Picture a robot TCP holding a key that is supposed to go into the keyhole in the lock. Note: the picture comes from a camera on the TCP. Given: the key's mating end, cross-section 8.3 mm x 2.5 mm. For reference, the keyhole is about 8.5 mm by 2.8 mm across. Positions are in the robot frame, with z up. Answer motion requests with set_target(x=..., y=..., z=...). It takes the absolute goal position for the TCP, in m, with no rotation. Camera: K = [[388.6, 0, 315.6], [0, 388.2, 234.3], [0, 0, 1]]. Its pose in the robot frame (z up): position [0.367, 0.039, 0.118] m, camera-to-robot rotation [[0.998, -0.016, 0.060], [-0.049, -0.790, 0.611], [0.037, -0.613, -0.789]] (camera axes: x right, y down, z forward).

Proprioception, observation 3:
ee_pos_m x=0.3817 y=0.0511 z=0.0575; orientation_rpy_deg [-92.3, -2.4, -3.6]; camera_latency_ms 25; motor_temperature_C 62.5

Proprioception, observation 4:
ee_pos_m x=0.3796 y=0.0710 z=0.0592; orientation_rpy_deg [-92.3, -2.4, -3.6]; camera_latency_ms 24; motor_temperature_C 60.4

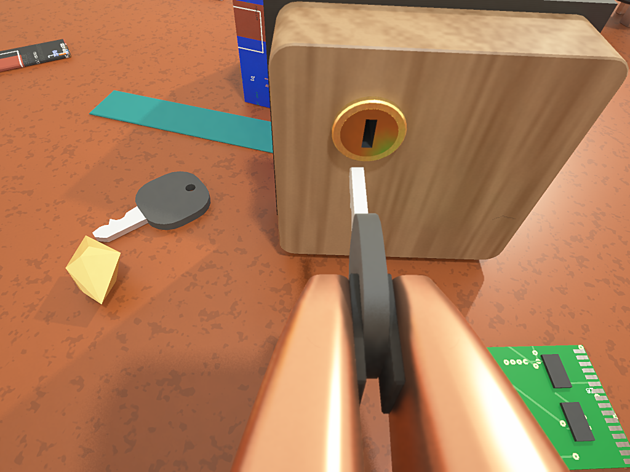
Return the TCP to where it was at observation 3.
set_target(x=0.3817, y=0.0511, z=0.0575)

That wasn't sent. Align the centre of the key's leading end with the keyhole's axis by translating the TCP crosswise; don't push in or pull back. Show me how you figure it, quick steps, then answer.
Now at x=0.3796 y=0.0710 z=0.0592
Move by x=0.0040 y=-0.0003 z=0.0002
x: 0.3796 + 0.0040 = 0.3836
y: 0.0710 - 0.0003 = 0.0707
z: 0.0592 + 0.0002 = 0.0594
Final answer: set_target(x=0.3836, y=0.0707, z=0.0594)
